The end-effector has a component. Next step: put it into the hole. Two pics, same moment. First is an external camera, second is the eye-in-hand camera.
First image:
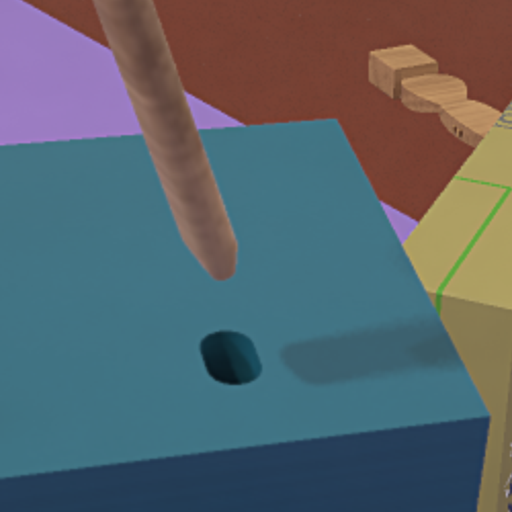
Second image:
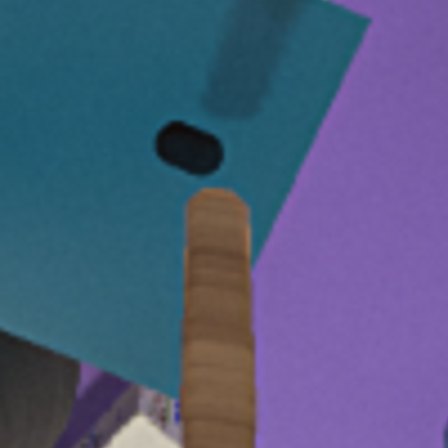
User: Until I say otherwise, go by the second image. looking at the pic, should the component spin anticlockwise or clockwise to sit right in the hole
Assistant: clockwise
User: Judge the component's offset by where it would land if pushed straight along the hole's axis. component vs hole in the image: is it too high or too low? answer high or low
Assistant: low
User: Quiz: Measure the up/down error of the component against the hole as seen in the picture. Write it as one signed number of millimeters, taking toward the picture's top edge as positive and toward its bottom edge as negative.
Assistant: -3.9 mm
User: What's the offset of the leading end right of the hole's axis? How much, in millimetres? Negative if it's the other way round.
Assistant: 2.4
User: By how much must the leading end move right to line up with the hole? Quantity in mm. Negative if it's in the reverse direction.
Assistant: -2.4
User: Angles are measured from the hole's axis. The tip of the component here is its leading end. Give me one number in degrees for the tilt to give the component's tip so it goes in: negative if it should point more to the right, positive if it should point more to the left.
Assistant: +6°
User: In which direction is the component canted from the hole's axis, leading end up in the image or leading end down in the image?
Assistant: Up
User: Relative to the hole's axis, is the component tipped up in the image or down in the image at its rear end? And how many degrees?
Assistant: 16° down
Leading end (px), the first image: (219, 267)
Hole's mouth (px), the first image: (230, 357)
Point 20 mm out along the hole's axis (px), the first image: (235, 220)
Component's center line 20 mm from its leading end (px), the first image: (168, 129)
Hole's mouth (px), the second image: (189, 149)
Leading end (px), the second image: (217, 197)
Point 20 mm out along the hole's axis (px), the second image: (203, 174)
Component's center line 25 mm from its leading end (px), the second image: (217, 291)
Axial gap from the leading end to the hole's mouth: 16.3 mm
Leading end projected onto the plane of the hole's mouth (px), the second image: (205, 174)
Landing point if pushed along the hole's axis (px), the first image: (216, 378)
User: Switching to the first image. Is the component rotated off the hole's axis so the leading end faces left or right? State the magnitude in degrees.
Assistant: 17° right
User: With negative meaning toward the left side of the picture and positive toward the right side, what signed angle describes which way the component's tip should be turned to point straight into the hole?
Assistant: -17°
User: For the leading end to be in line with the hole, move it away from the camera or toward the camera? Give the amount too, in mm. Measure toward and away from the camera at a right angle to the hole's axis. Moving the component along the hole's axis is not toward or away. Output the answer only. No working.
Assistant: 4.3 mm away
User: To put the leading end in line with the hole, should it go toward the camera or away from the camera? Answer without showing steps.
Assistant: Away
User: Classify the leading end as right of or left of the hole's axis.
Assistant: Left
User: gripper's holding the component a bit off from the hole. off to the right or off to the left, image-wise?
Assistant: to the left
